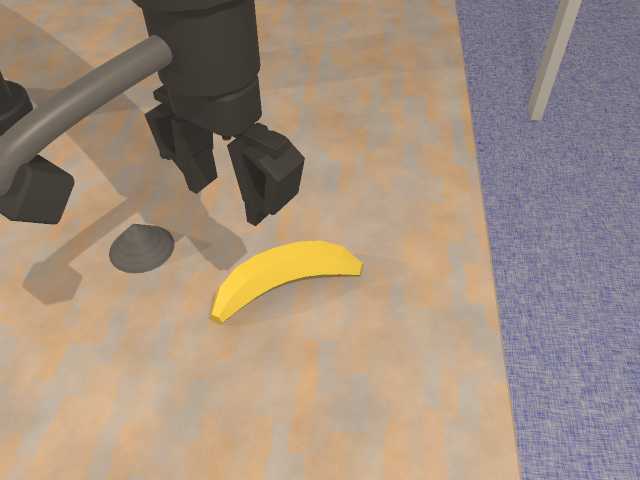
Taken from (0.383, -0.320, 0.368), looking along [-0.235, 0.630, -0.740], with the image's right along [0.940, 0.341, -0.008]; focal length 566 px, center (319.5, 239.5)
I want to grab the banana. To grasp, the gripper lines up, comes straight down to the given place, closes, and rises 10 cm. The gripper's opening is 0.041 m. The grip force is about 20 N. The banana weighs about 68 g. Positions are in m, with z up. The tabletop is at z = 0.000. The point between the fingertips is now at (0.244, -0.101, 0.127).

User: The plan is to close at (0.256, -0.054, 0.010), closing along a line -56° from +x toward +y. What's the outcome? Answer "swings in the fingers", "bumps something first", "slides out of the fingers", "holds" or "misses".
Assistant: holds
